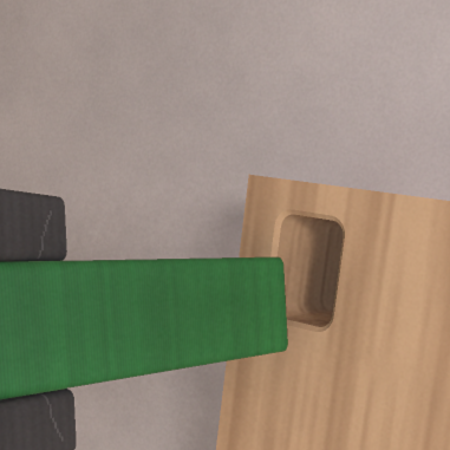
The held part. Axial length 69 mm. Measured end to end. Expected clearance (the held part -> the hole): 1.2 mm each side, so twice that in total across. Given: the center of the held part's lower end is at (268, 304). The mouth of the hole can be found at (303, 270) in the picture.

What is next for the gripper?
Swing the held part's tail end 14° toward the camera, pivoting on its tip. Turn it 11° clockwise, as seen from its tail end. Shift the held part 5.8 mm up in the image and 7.0 mm toward the camera. Then slide it straight in.
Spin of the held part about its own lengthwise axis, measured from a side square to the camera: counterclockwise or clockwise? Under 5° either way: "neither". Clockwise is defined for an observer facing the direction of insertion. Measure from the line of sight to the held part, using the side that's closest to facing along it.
neither
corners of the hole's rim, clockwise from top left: (280, 212), (342, 222), (327, 330), (267, 315)
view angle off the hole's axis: 34°
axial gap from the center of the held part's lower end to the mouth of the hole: 1.5 mm
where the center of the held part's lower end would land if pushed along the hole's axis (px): (273, 303)
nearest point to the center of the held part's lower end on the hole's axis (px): (298, 270)
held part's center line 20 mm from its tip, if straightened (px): (187, 310)
